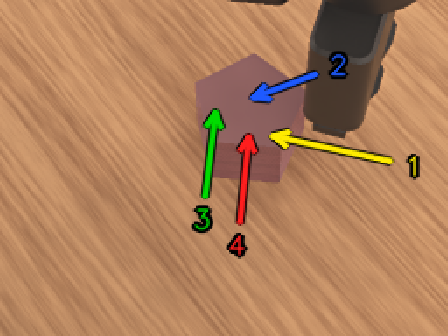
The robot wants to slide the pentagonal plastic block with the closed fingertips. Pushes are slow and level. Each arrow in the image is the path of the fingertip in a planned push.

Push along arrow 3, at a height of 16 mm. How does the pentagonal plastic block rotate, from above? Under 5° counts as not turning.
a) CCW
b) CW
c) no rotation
b
